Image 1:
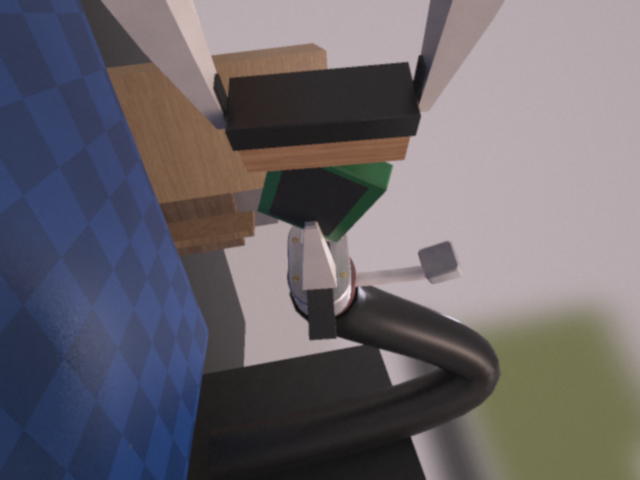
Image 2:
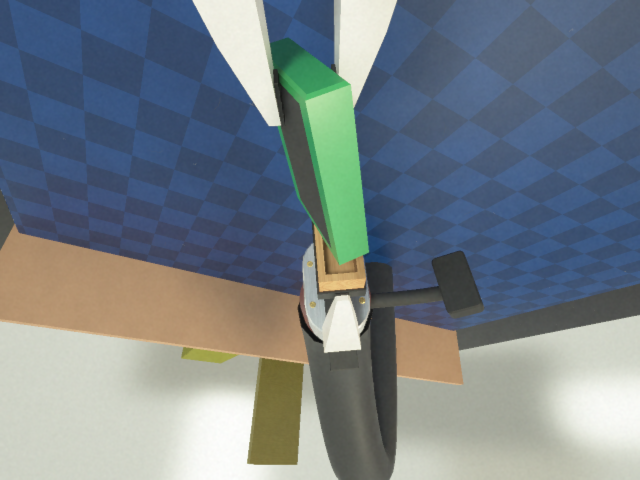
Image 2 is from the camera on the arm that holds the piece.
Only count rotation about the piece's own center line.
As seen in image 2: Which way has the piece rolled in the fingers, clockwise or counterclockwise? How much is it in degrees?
Counterclockwise, 19°

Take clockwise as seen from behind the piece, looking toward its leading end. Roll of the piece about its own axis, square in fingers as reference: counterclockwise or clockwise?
Counterclockwise

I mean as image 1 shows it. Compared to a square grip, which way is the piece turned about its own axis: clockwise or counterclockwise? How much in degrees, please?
Clockwise, 19°

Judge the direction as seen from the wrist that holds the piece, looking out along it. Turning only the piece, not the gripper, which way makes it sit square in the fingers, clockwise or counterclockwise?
Clockwise
